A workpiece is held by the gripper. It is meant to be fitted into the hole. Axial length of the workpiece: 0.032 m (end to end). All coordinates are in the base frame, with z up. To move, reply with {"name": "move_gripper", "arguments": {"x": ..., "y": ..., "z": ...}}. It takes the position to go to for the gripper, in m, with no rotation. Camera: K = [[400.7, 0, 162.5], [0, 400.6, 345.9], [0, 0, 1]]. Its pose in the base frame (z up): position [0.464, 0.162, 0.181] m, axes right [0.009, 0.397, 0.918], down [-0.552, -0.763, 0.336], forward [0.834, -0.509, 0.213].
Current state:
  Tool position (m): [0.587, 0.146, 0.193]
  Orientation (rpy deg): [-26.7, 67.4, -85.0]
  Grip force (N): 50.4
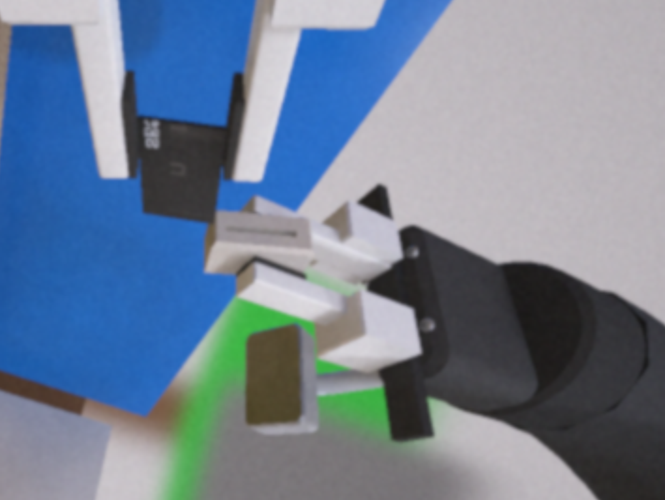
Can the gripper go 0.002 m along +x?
{"name": "move_gripper", "arguments": {"x": 0.589, "y": 0.146, "z": 0.193}}
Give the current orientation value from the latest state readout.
[-26.7, 67.4, -85.0]
